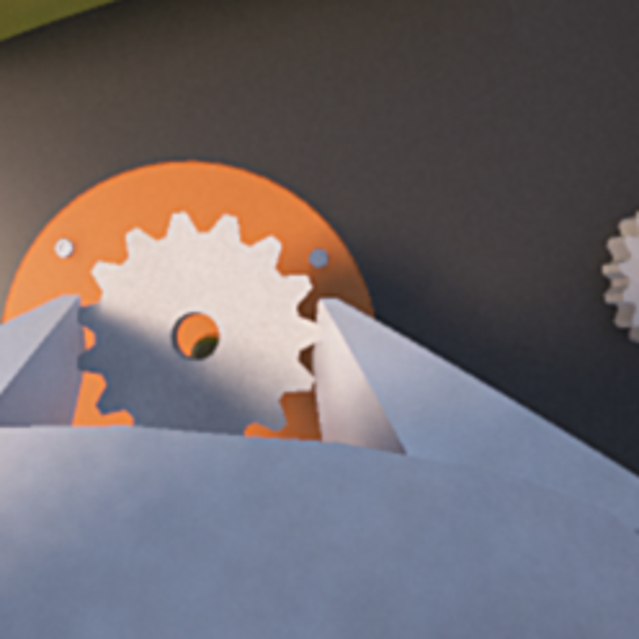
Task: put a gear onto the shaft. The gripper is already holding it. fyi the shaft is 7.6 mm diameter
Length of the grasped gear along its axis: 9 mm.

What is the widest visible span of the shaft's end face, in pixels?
29 px
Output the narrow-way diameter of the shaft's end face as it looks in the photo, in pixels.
29 px
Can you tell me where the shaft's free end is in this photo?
[210, 356]
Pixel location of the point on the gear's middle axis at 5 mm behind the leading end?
[197, 336]
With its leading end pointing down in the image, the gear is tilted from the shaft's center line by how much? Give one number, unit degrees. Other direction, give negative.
1.8
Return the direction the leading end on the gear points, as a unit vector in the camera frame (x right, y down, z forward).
[0.10, 0.06, 0.99]
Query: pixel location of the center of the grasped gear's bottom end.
[200, 336]
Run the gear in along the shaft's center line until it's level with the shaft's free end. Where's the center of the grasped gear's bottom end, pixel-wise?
[201, 334]
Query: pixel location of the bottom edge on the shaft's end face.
[210, 371]
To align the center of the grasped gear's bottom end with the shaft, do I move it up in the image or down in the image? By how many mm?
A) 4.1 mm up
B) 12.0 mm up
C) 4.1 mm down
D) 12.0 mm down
C
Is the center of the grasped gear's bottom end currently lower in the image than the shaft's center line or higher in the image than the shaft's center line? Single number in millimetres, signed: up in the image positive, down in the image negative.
4.1
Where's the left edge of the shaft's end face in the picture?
[195, 356]
